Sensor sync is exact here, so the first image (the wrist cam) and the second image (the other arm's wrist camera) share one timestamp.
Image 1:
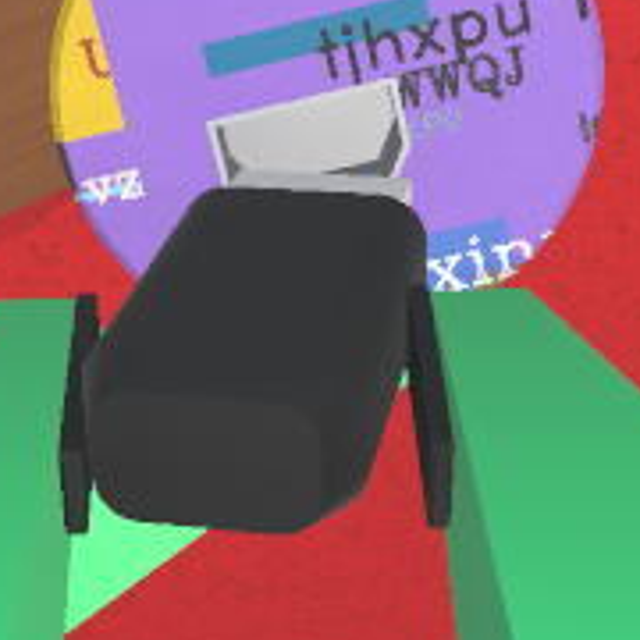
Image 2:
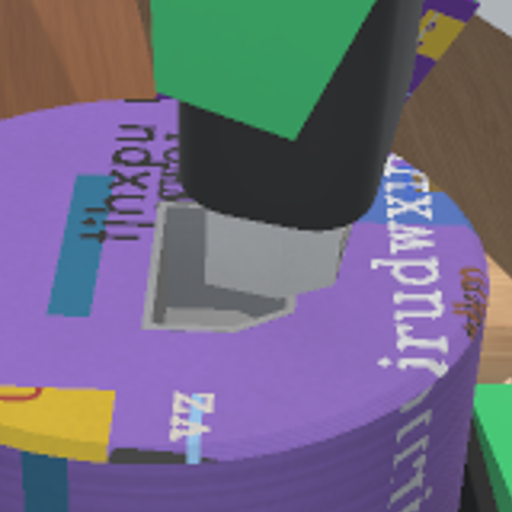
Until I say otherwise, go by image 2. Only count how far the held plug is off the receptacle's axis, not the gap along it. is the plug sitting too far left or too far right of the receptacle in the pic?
too far right

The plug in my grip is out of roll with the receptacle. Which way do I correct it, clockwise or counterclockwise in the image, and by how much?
Counterclockwise, by 12°.

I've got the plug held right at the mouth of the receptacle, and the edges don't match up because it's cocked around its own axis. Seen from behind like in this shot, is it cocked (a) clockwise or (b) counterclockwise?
a

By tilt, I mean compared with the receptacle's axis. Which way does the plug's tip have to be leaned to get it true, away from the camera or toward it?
Toward

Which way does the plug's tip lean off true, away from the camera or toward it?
Away

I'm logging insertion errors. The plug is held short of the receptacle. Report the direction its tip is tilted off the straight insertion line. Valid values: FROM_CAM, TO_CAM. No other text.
FROM_CAM
